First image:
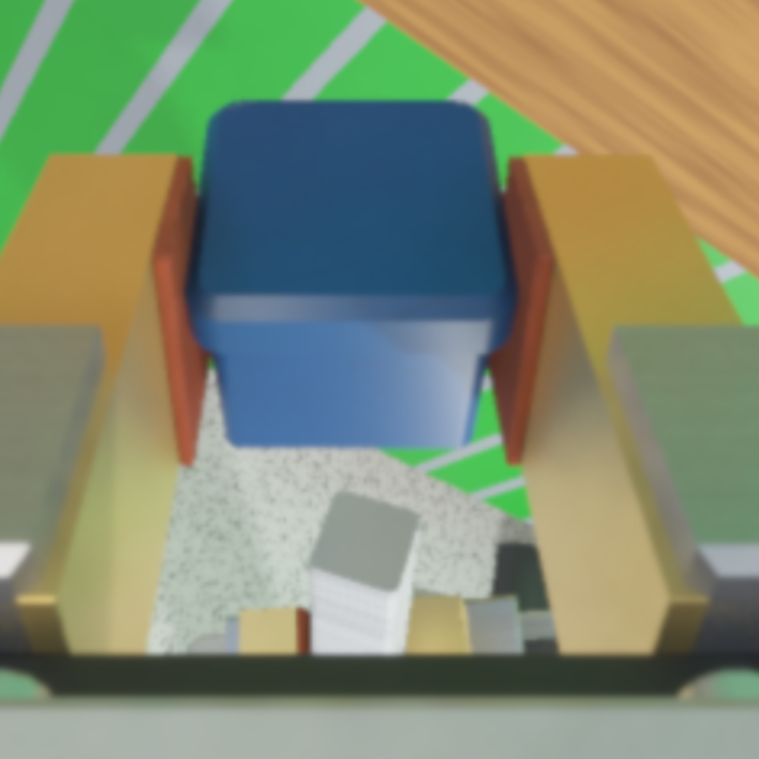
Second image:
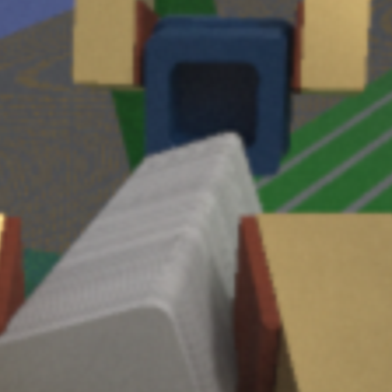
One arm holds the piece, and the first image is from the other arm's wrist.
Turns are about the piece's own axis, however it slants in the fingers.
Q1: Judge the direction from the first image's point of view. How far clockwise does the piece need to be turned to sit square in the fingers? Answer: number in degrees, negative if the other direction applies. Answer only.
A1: -18
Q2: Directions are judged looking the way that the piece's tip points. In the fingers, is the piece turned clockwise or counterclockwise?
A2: counterclockwise
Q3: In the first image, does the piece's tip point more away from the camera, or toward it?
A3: toward
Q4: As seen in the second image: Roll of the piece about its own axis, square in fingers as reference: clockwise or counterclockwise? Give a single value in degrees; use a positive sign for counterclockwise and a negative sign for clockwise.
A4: 18
